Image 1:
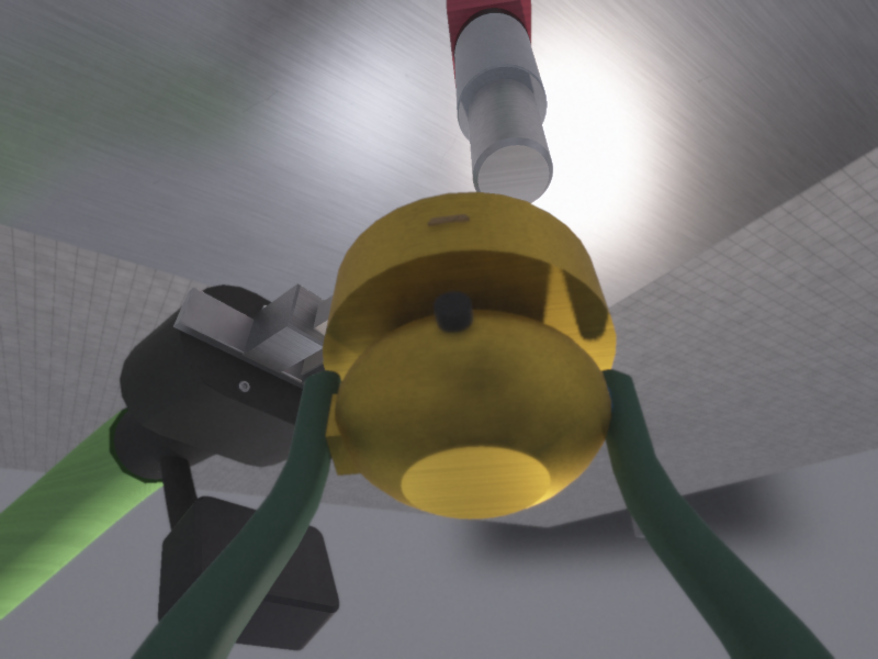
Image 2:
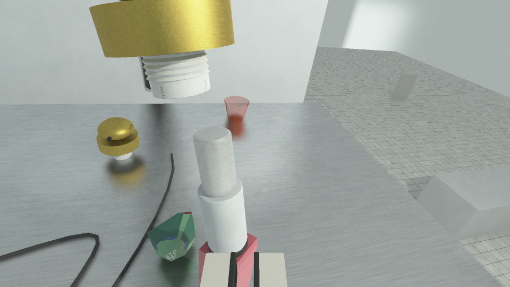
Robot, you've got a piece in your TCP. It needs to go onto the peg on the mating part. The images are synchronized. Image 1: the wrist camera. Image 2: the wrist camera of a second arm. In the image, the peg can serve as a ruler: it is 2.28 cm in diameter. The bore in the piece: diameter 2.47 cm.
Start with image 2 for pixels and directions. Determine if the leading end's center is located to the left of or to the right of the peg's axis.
left
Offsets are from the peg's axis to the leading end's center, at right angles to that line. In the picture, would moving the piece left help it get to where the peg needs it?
No
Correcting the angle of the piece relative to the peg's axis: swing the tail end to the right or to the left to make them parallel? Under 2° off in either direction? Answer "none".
none
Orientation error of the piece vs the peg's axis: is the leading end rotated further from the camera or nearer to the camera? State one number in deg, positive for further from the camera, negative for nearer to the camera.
-2
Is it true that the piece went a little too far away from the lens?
No
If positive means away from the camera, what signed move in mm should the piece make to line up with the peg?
+10 mm
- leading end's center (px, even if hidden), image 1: [461, 251]
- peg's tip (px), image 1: [513, 178]
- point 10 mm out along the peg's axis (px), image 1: [516, 198]
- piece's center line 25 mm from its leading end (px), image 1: [465, 322]
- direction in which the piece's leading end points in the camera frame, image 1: [-0.01, -0.71, 0.70]
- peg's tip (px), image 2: [211, 132]
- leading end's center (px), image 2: [182, 91]
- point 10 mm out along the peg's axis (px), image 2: [209, 117]
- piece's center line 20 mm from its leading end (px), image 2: [173, 47]
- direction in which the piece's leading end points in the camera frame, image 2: [0.08, 0.89, 0.44]
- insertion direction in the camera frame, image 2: [0.05, 0.88, 0.47]
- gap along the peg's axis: 29 mm
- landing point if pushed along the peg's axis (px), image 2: [192, 143]
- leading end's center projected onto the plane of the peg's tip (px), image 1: [458, 184]
